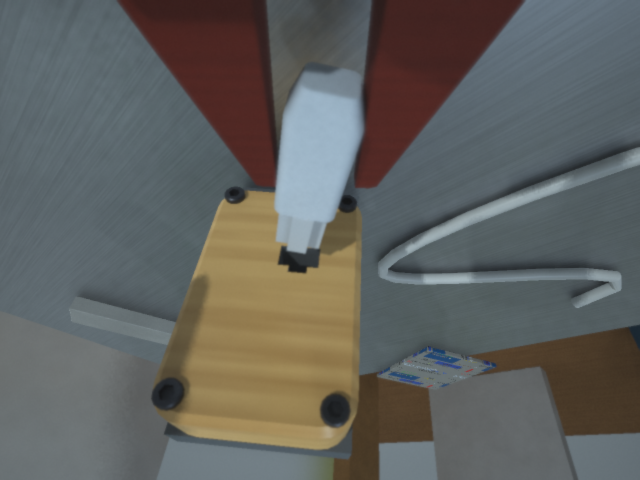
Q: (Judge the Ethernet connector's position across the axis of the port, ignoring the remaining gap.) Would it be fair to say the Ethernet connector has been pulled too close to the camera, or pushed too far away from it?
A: pulled

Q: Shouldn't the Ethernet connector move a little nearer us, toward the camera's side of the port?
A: No

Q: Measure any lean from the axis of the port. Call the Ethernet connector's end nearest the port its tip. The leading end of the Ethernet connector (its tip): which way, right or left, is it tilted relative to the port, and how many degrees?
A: Left, 8°

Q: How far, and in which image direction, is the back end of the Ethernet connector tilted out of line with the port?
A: 8° to the right

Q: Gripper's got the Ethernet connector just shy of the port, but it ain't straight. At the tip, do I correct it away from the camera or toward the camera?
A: Toward
